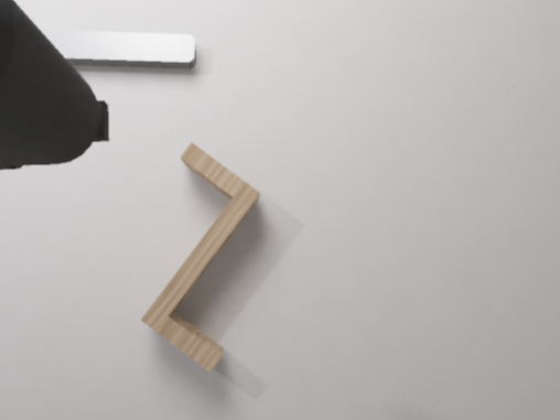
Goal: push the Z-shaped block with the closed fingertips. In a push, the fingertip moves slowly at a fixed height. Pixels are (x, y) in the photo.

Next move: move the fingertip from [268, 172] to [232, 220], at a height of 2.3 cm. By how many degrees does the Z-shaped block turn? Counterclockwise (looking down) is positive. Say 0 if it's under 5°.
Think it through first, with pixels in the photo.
In the photo, it goes mostly down.
The center of mass is at [202, 256].
The push's line passes through the center of mass.
Pushing down, through the center of mass, slides it with almost no turn.
Answer: 0
